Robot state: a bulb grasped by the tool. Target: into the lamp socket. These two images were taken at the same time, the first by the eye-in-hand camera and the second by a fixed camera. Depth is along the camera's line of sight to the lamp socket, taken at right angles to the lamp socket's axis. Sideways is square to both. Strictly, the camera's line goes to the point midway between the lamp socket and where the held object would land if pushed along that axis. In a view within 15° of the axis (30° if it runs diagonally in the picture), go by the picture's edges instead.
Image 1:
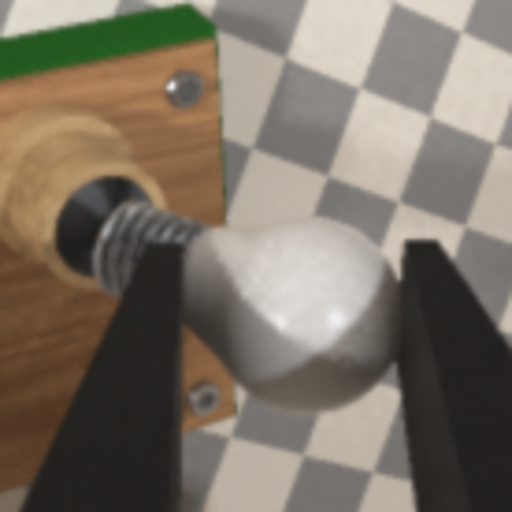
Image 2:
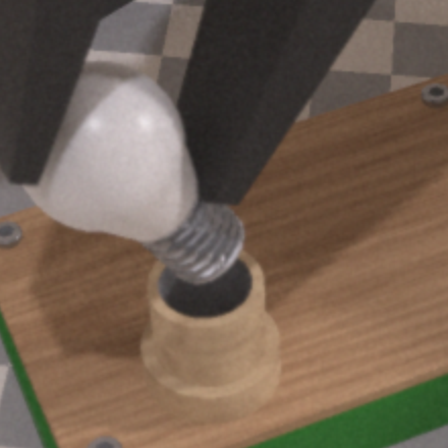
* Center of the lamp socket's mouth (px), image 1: [105, 227]
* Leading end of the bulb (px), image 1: [120, 245]
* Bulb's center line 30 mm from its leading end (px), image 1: [341, 327]
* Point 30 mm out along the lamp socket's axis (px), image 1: [214, 328]
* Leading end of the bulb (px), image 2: [210, 248]
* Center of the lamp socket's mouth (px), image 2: [205, 283]
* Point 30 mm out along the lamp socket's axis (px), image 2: [192, 123]
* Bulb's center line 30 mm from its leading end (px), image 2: [77, 126]
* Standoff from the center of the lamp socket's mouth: 7.1 mm
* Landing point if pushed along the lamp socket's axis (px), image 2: [213, 283]
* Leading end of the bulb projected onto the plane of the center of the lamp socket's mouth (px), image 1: [97, 224]

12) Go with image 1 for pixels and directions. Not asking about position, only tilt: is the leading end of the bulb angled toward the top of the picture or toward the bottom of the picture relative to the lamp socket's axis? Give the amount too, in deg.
Down, 19°

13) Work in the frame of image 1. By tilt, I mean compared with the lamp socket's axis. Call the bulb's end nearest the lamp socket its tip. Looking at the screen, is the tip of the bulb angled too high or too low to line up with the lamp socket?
Too low

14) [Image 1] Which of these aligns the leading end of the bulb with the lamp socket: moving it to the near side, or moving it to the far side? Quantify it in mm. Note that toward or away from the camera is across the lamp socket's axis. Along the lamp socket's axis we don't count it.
Far side, 1.1 mm

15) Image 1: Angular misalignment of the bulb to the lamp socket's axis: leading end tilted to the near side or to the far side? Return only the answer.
Near side

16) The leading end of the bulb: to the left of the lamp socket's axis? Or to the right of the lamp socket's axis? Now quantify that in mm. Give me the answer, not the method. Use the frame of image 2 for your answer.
Right, 1.1 mm

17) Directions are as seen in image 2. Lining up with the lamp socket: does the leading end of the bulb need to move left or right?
Left
